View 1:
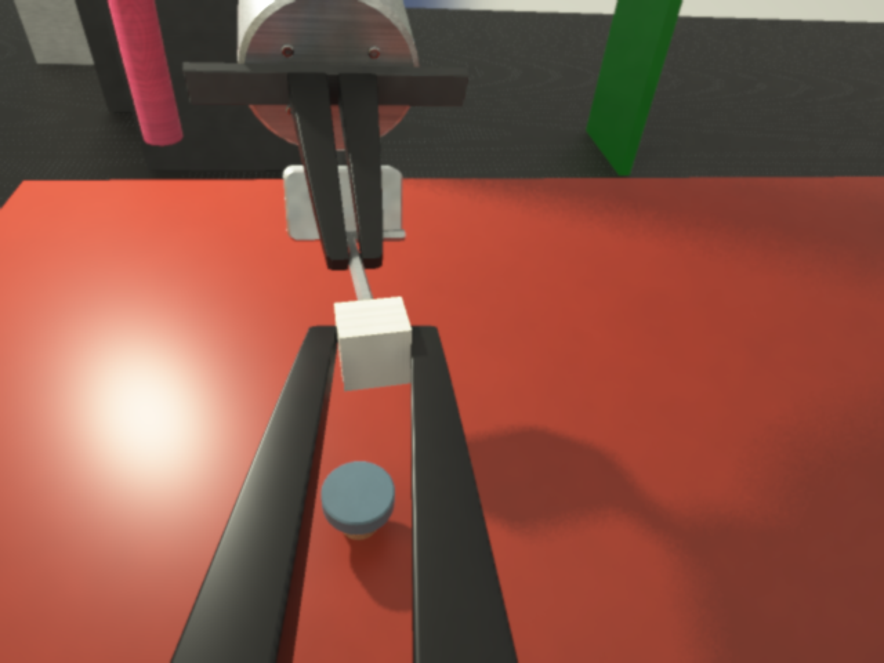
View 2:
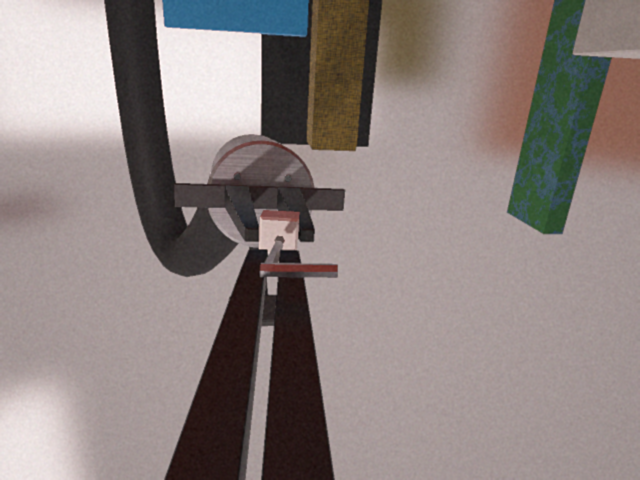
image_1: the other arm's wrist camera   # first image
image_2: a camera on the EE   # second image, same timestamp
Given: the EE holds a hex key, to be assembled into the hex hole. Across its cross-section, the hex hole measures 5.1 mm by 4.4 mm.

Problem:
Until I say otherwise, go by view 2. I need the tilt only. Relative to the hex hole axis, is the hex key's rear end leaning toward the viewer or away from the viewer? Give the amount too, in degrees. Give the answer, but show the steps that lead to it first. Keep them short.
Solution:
If it were straight, the hex key would be seen about 17° from end-on
It's seen about 8° from end-on
Its rear end leans 17 - 8 = 9° toward the viewer, so its leading end points away from the viewer
Answer: toward, 9°
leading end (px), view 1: [366, 303]
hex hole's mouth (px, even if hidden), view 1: [370, 319]
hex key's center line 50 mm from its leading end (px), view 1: [350, 245]
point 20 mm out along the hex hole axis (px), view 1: [361, 280]
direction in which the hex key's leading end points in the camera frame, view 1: [0.20, 0.46, -0.87]
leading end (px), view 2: [278, 245]
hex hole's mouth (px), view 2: [279, 240]
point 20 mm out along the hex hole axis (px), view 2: [276, 253]
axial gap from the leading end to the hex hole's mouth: 7.4 mm
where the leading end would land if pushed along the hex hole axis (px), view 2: [279, 240]
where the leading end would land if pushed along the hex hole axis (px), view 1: [370, 318]
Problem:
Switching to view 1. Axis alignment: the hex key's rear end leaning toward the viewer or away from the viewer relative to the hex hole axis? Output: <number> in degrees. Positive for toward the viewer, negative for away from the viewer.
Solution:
-9
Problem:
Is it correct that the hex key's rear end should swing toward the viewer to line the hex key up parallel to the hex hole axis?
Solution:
yes
